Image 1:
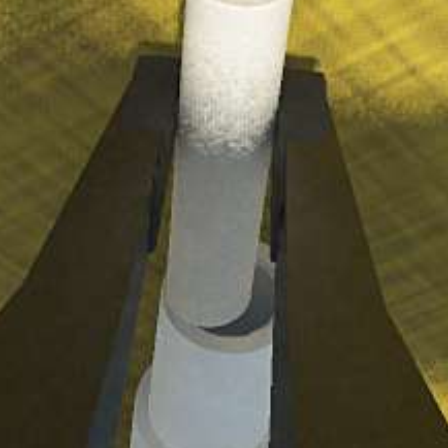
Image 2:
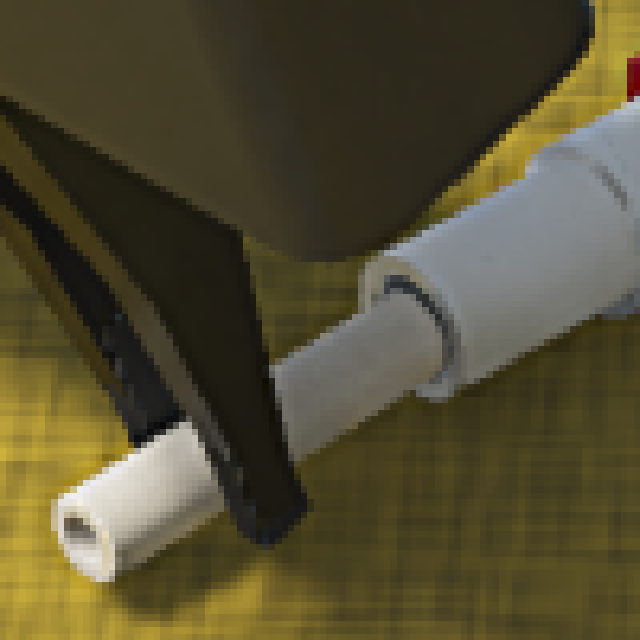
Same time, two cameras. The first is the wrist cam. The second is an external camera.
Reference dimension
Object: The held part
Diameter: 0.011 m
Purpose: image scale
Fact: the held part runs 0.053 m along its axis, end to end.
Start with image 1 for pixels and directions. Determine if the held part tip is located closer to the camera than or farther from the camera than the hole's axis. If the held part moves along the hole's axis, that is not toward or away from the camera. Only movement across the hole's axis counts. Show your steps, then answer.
Image 1: leading end at (208, 291), hole at (232, 291)
Image 2: leading end at (414, 333), hole at (411, 327)
Let g be the gap along the axis, d the offset away from image 1's camera, and s the offset to the right in image 1
s ≈ -3.1 mm
In image 1 it looks -0.4 mm out along the axis: 0.57 g + 0.82 d + 0.01 s = -0.4
In image 2 it looks 0.1 mm out along the axis: 0.84 g + 0.39 d + 0.37 s = 0.1
Solving: g = 2.5 mm, d = -2.2 mm
Answer: Closer
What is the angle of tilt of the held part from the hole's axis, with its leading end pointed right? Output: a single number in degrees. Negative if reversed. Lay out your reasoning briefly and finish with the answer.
Leading end at (208, 291)
30 mm back along its center line: (225, 130)
If it were straight, that would be at (233, 138)
The difference has a component of 9.1 px left
At about 8.78 px/mm, that's 9.1 / 8.78 = 1.0 mm
Its tail end leans asin(1.0 / 30) = 2° that way, so its leading end points right
Answer: 2
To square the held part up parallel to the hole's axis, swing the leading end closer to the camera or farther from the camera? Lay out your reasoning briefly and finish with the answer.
Leading end at (208, 291)
30 mm back along its center line: (225, 130)
If it were straight, that would be at (233, 138)
The difference has a component of 6.3 px farther from the camera
At about 6.51 px/mm, that's 6.3 / 6.51 = 1.0 mm
Its tail end leans asin(1.0 / 30) = 2° that way, so its leading end points closer to the camera
Answer: Farther
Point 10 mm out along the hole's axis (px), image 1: (240, 246)
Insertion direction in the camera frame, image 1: [-0.19, 0.74, 0.64]
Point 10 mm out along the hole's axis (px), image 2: (349, 362)
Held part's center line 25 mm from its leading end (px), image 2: (261, 429)
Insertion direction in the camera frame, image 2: [0.73, -0.49, 0.47]
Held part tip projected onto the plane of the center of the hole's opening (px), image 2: (428, 325)
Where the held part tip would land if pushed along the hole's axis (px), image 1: (207, 301)
